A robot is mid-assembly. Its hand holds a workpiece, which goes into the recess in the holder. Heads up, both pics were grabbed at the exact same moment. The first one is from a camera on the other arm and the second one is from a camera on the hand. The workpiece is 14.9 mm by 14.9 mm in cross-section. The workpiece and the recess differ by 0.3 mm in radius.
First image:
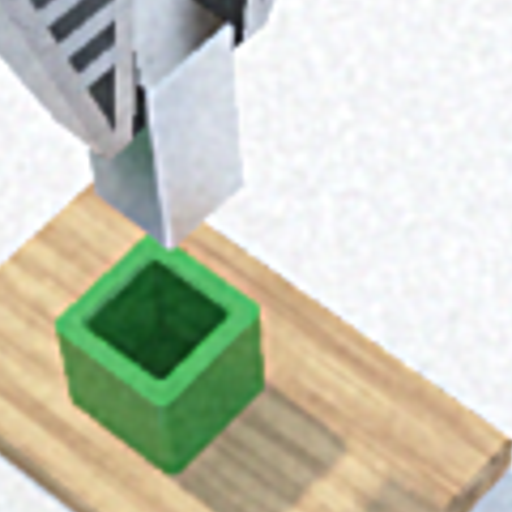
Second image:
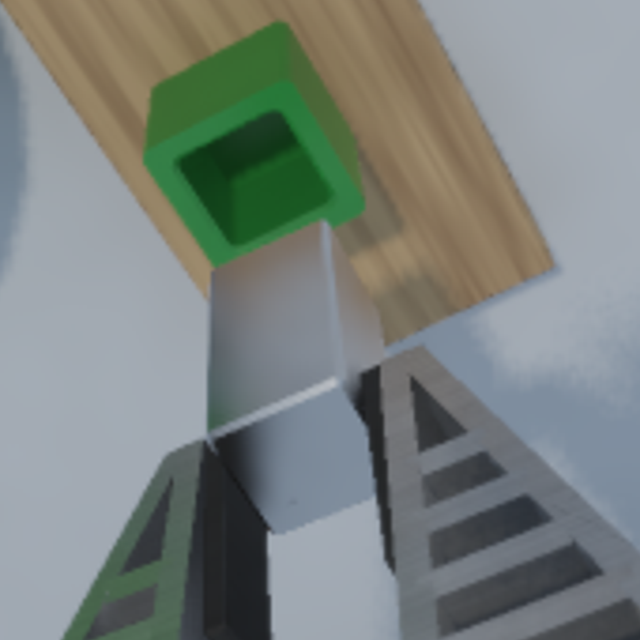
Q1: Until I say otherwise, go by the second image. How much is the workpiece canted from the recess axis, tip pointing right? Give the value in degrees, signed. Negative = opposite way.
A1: 0
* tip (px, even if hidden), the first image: [169, 189]
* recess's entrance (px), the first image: [157, 316]
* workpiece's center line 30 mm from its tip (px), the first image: [149, 35]
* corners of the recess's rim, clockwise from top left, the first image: [82, 322], [154, 254], [232, 311], [160, 380]
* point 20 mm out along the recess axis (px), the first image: [146, 234]
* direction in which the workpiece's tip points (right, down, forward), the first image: [0.05, 0.43, 0.90]
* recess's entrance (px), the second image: [255, 183]
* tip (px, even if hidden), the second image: [295, 292]
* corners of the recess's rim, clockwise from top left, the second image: [173, 164], [278, 109], [335, 202], [233, 252]
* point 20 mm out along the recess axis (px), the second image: [257, 262]
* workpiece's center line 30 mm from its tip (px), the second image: [306, 455]
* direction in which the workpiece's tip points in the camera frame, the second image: [-0.08, -0.53, 0.84]
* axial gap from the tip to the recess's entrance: 27.4 mm
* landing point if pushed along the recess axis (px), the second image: [287, 179]
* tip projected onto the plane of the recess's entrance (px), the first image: [183, 305]
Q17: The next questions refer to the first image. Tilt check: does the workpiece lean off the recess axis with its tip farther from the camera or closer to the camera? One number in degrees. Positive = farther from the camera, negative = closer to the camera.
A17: -1
